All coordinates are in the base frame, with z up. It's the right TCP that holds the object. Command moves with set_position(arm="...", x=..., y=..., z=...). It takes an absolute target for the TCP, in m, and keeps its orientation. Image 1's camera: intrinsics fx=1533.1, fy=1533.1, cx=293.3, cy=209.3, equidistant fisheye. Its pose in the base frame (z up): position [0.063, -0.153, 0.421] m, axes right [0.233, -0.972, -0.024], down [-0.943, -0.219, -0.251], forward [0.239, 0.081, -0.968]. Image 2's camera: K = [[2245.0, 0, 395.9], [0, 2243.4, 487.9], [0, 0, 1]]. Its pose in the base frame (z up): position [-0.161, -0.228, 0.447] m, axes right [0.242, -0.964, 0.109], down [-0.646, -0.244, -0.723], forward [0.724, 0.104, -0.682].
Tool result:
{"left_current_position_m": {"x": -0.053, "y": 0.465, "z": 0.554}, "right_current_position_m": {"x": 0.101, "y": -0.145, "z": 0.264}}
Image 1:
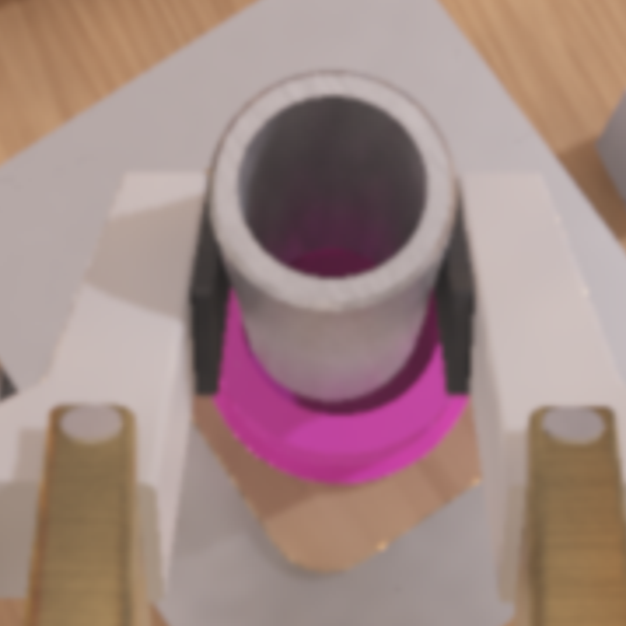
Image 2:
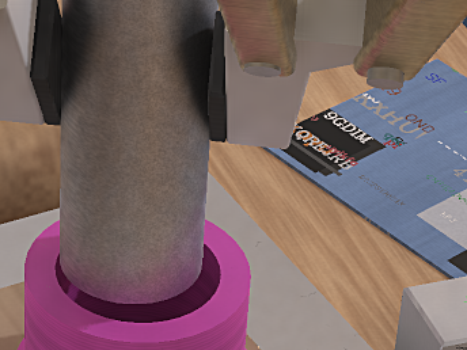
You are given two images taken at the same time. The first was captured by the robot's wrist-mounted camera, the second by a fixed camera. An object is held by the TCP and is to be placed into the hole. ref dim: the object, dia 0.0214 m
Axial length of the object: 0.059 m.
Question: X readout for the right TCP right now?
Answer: 0.101
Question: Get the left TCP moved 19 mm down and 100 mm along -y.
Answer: set_position(arm="left", x=-0.053, y=0.365, z=0.535)
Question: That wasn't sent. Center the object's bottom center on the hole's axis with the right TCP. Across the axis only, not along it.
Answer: set_position(arm="right", x=0.101, y=-0.146, z=0.264)
